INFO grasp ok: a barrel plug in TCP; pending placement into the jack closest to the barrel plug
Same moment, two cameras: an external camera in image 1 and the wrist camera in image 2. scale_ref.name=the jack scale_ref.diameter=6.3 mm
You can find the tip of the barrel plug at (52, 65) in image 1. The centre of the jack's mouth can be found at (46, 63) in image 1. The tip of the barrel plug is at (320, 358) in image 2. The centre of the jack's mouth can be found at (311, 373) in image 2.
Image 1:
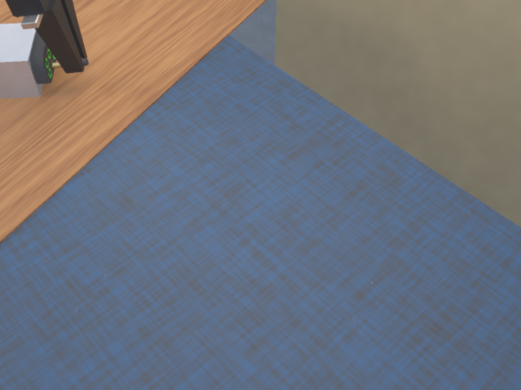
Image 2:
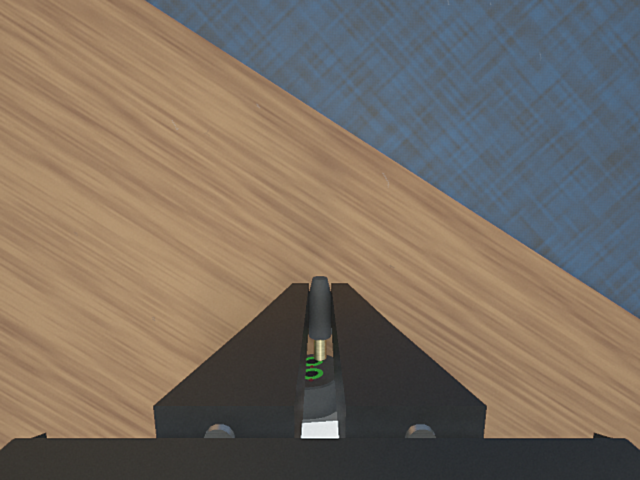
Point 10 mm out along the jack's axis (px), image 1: (56, 62)
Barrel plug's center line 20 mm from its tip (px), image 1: (71, 63)
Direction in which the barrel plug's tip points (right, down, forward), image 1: [-0.99, 0.08, 0.10]
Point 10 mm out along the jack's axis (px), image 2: (309, 351)
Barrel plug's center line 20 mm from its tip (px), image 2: (320, 315)
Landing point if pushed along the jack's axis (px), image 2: (321, 373)
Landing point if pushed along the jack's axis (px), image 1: (46, 65)

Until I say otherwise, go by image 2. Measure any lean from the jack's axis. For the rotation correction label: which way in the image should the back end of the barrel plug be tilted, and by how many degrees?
Left, 4°

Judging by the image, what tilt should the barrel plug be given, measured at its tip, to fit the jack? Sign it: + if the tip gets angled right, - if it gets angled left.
4°

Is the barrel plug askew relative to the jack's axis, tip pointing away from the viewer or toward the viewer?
Away

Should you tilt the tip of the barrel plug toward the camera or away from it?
toward

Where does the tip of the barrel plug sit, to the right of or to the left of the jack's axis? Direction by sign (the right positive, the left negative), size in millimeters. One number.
4

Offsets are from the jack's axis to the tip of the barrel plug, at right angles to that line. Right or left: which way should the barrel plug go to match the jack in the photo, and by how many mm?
Left, 4 mm

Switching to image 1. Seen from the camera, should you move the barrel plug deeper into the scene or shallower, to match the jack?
Deeper

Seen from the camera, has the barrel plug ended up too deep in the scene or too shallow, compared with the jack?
Too shallow
